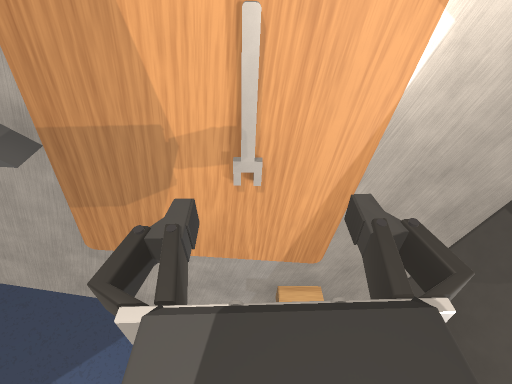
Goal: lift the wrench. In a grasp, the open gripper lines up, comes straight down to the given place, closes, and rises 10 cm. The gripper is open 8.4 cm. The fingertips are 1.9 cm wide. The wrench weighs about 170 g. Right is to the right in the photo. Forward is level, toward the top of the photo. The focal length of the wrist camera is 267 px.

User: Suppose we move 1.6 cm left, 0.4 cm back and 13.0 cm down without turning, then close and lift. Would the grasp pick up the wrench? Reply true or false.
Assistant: true

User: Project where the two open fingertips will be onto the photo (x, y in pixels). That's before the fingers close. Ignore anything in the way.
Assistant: (201, 117) and (290, 115)
